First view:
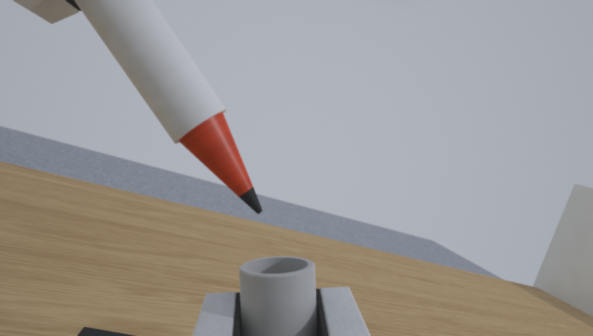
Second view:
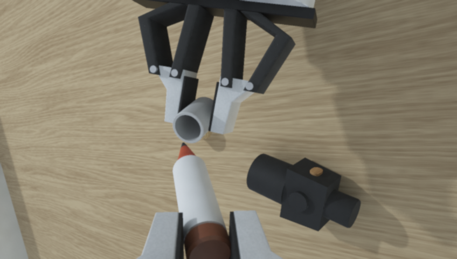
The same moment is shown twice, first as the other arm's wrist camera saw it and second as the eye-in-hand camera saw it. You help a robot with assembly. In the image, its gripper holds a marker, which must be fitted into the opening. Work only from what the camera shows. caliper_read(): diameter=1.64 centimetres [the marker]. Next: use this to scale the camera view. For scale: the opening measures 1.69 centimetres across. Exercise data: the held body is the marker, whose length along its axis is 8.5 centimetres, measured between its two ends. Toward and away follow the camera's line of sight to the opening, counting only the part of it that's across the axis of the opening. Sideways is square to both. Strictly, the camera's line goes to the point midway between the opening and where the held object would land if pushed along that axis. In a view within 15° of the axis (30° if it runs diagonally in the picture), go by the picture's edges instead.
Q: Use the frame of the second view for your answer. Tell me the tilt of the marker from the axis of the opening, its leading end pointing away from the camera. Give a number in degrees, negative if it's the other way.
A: 23
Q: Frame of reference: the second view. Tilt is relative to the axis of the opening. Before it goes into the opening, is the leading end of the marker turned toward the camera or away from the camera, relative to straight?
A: away
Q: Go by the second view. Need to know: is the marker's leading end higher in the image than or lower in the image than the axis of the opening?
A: Lower
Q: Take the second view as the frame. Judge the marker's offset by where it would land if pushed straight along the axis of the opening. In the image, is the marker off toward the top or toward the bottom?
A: Bottom
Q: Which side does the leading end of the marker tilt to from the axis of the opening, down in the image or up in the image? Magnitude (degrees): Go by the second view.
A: Up, 23°
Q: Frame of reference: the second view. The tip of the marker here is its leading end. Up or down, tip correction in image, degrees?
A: Down 23°
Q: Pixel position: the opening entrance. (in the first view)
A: (277, 265)
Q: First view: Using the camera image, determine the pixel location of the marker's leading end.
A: (260, 212)
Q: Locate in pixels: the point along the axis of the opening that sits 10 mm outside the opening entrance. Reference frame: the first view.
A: (275, 228)
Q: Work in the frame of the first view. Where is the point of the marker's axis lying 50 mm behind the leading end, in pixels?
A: (153, 57)
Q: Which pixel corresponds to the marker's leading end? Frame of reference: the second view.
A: (183, 143)
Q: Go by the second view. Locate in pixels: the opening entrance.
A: (187, 128)
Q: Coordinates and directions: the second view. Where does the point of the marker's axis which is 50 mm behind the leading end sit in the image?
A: (195, 195)
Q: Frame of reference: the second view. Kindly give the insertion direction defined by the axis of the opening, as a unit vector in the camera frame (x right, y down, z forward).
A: [0.33, -0.40, 0.86]
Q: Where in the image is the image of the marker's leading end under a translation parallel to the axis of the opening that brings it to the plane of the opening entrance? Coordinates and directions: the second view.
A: (193, 133)
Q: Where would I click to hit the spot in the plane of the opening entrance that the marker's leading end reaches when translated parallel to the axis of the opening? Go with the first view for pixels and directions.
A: (262, 263)
